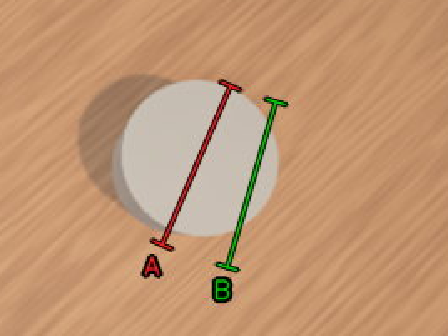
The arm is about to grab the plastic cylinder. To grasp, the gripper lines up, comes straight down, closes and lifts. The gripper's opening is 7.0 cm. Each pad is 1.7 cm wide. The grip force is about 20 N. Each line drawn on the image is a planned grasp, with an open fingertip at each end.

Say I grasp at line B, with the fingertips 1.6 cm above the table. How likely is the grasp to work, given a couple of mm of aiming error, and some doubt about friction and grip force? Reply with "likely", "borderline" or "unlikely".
unlikely
